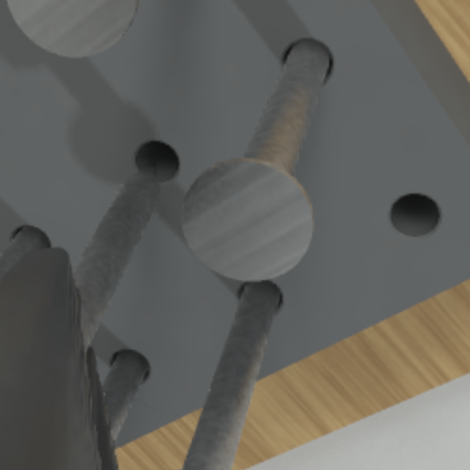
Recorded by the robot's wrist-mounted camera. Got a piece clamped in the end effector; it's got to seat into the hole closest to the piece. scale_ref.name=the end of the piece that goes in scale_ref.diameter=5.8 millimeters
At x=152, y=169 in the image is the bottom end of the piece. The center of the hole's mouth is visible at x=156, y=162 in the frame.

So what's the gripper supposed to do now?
Swing the piece's tail end 2 degrees left, pivoting on its tip. Shift the piece 0.6 mm up in the image. Then push it straight in.
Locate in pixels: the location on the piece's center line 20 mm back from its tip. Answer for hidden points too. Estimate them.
x=123, y=225
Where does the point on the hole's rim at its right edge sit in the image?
x=178, y=165
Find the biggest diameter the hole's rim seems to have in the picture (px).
45
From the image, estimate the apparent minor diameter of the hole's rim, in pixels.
40
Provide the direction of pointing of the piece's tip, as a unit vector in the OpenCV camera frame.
[0.25, -0.45, 0.86]
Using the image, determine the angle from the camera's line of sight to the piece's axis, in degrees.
25
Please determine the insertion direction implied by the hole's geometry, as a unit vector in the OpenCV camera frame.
[0.29, -0.45, 0.84]
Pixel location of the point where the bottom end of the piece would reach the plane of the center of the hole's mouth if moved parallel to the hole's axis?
x=154, y=166
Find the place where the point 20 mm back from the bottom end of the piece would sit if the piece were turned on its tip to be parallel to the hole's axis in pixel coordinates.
x=117, y=225
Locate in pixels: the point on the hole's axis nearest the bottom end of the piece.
x=154, y=165
